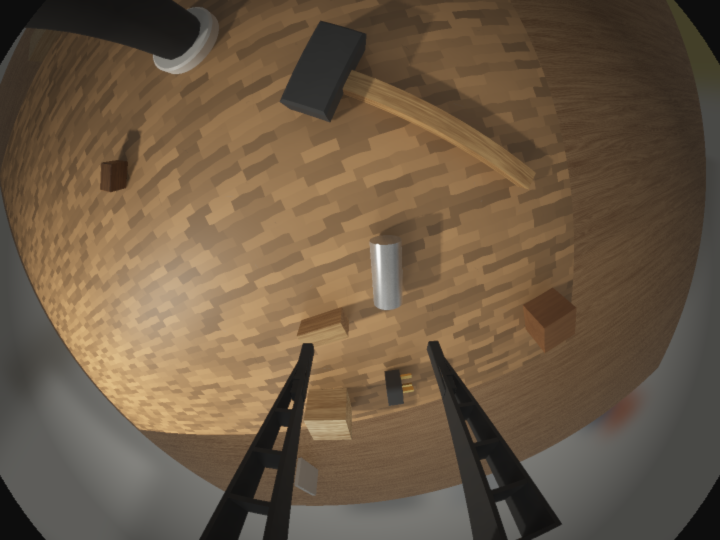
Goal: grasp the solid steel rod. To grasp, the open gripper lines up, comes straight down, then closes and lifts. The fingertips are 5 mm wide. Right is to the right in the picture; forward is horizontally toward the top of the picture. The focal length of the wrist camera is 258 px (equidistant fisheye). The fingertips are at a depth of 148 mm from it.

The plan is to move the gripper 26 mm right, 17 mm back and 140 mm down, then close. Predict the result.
It's held firmly, and lifts cleanly.
